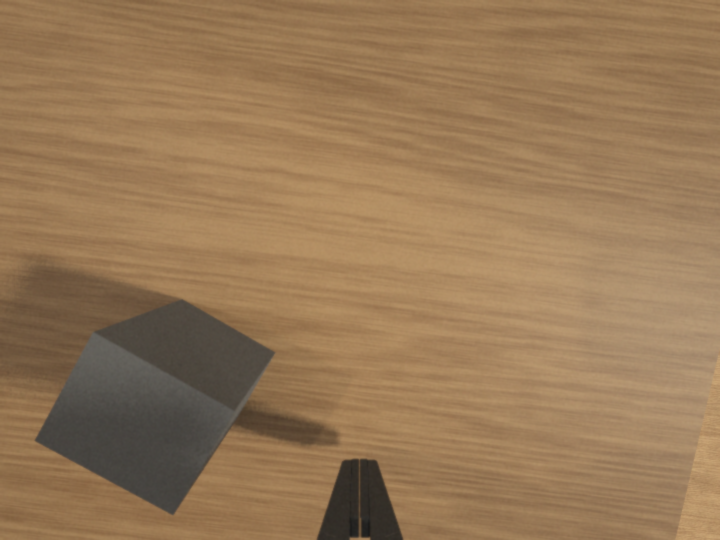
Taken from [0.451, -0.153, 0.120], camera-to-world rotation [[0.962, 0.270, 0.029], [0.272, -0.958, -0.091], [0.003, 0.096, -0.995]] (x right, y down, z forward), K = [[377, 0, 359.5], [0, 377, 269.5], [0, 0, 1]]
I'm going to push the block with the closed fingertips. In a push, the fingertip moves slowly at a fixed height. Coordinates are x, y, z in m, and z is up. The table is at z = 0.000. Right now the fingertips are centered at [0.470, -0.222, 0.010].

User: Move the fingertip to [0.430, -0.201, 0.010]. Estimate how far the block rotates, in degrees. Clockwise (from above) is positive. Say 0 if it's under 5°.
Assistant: -20

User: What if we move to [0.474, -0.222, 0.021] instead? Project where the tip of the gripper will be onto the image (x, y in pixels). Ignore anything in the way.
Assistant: [372, 492]
